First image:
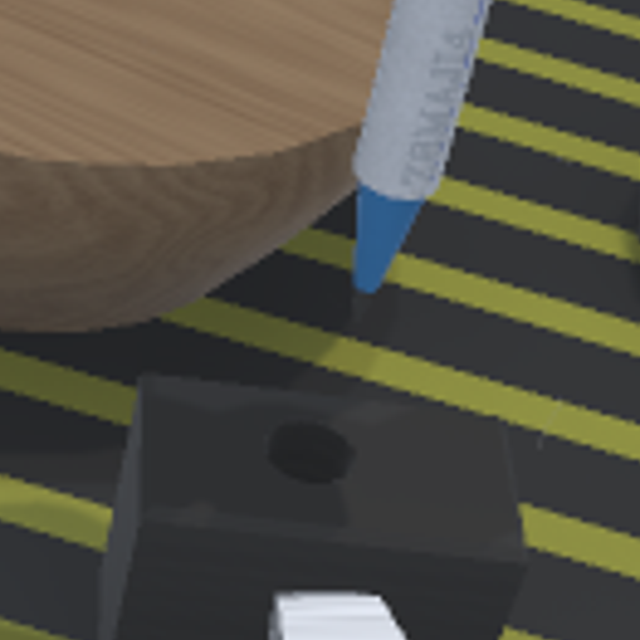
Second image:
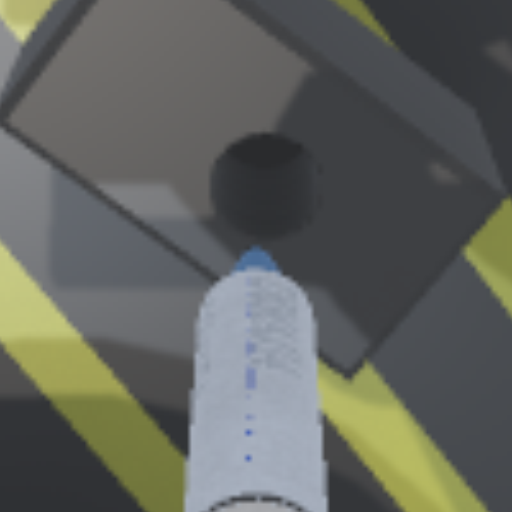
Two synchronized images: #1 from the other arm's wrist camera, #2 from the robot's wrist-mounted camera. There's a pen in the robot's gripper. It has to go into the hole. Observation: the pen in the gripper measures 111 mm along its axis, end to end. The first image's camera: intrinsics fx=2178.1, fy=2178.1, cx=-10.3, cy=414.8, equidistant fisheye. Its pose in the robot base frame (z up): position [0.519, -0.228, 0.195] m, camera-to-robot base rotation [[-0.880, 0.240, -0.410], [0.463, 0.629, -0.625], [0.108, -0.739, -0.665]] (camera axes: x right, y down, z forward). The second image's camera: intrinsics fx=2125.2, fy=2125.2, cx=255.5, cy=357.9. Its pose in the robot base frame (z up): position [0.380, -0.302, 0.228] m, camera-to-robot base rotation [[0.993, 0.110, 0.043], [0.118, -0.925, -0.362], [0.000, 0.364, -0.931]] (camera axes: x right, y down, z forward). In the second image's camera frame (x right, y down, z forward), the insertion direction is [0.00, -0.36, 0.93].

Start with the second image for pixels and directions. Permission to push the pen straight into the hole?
Not yet. Move the pen 1.0 mm right and 0.5 mm away from the camera. Then slide it straight in.
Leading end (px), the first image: (356, 319)
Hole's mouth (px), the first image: (310, 450)
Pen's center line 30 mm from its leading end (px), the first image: (419, 86)
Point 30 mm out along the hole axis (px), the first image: (368, 239)
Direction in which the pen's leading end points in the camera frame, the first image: [-0.11, 0.74, 0.66]
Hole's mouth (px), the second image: (266, 187)
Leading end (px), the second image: (255, 245)
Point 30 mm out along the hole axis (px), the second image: (267, 293)
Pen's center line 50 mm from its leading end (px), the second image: (255, 489)
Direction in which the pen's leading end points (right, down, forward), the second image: [0.00, -0.36, 0.93]
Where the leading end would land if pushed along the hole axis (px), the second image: (255, 182)
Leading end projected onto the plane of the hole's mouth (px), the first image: (319, 450)
